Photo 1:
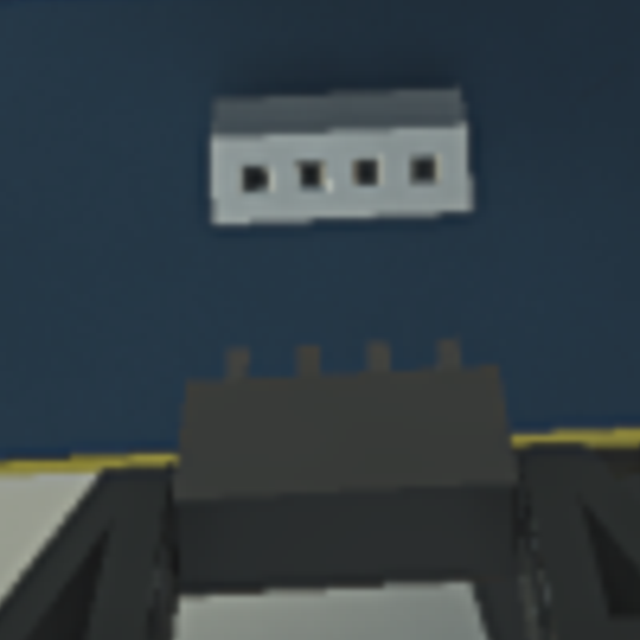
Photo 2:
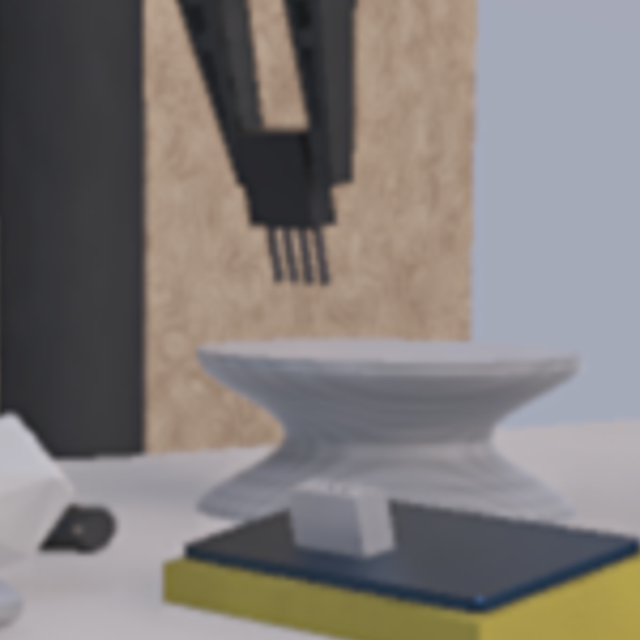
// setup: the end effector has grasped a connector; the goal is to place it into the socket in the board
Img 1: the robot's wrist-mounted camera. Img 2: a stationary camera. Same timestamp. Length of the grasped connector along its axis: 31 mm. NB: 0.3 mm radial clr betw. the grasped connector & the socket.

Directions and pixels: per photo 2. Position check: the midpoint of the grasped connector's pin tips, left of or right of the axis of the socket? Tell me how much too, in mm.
0 mm

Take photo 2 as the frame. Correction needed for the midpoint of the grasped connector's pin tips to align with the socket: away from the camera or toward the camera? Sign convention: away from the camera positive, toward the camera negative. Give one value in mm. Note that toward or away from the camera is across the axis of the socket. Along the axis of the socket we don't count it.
0

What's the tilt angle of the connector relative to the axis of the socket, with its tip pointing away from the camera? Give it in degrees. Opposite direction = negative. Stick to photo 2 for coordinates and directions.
0

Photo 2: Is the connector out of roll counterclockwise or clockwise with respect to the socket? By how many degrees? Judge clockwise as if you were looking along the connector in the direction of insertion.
0°
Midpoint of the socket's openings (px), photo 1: [340, 175]
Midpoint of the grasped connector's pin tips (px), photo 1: [343, 353]
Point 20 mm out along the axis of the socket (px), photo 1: [341, 251]
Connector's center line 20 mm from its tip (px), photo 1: [345, 469]
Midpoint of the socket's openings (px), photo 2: [335, 488]
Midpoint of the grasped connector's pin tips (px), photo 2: [302, 283]
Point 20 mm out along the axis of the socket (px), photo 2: [319, 392]
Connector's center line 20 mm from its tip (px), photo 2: [286, 182]
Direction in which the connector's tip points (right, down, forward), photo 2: [0.15, 0.93, 0.32]
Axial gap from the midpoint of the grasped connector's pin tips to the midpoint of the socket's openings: 42 mm
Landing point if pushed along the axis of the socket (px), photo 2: [335, 488]
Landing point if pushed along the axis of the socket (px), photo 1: [340, 175]
